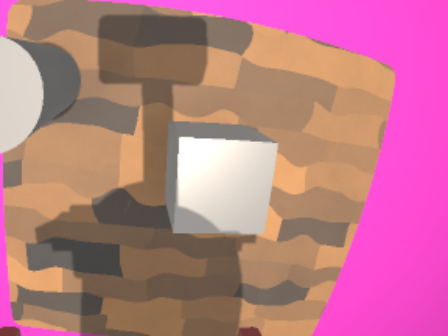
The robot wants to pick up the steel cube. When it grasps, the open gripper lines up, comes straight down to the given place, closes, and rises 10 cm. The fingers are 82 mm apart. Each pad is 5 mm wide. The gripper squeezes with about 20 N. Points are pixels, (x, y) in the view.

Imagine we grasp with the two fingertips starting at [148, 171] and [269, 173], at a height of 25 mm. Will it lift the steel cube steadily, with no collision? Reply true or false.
true
